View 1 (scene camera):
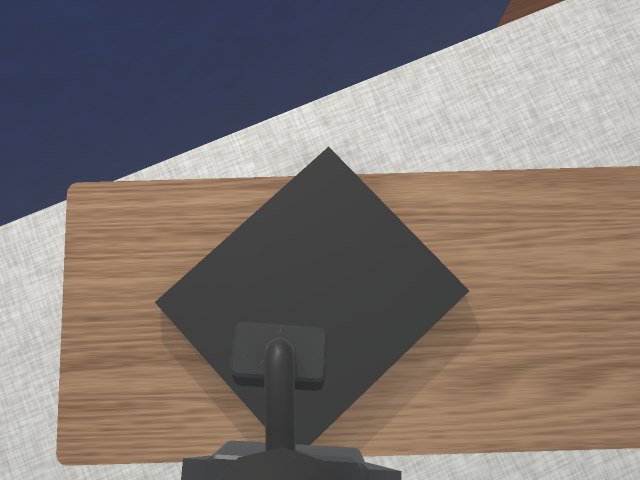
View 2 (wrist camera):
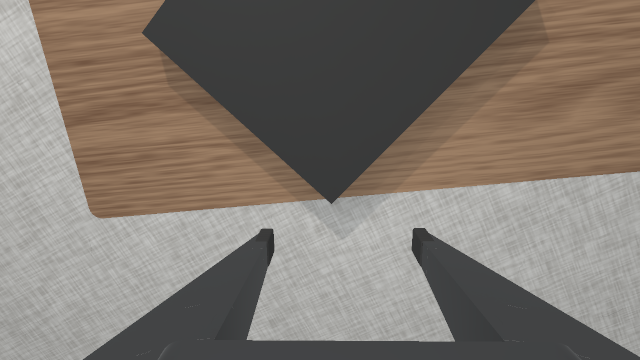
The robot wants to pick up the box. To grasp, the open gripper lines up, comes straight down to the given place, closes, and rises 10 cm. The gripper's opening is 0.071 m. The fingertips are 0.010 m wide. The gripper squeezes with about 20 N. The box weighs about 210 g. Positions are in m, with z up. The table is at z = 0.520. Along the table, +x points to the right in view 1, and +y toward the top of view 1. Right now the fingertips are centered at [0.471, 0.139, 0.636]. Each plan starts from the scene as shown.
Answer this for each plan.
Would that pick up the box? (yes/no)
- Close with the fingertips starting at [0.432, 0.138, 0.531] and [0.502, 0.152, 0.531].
no
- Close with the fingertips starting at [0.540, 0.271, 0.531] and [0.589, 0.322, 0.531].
no
